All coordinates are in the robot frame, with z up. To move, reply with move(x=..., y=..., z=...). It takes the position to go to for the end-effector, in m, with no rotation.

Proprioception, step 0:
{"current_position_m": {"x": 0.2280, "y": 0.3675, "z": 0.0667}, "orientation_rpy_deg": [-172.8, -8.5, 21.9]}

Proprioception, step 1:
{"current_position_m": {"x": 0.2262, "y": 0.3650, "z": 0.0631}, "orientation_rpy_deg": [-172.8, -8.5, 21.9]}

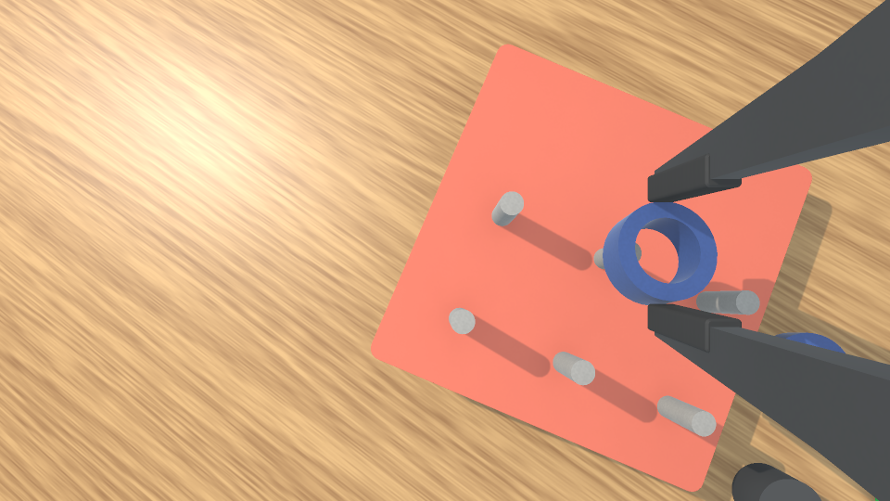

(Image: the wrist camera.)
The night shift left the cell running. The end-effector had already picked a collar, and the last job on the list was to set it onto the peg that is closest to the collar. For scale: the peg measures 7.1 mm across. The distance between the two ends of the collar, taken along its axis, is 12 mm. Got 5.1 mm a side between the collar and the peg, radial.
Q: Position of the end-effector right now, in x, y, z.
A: {"x": 0.2262, "y": 0.3650, "z": 0.0631}

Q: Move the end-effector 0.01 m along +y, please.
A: move(x=0.2262, y=0.3750, z=0.0631)

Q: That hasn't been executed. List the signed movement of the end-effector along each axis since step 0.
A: {"x": -0.0018, "y": -0.0025, "z": -0.0036}
